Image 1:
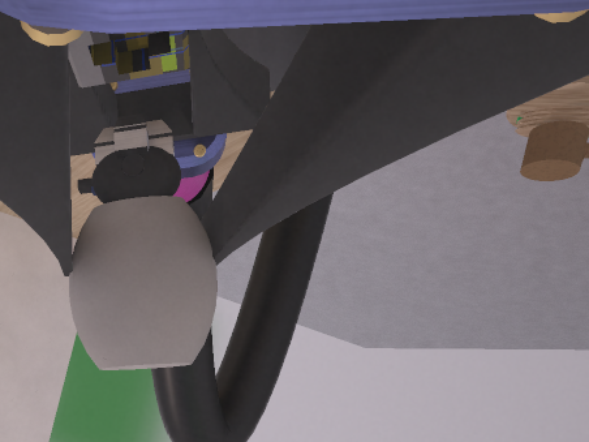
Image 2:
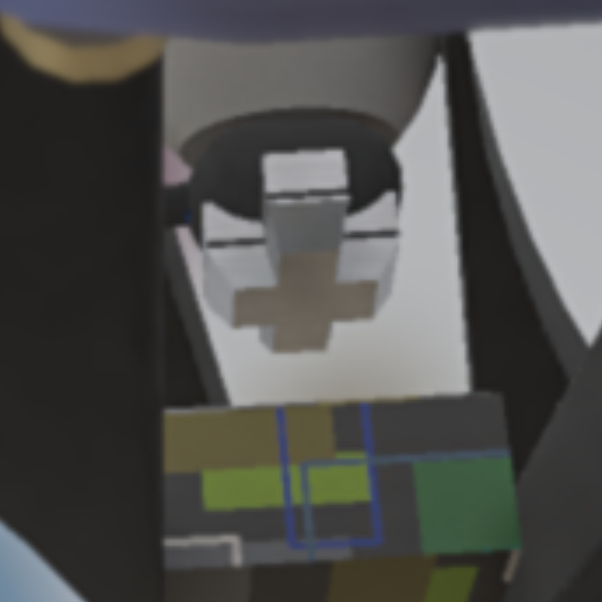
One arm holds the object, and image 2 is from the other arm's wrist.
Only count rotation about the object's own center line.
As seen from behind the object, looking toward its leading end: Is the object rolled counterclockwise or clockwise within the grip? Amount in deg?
12 deg counterclockwise
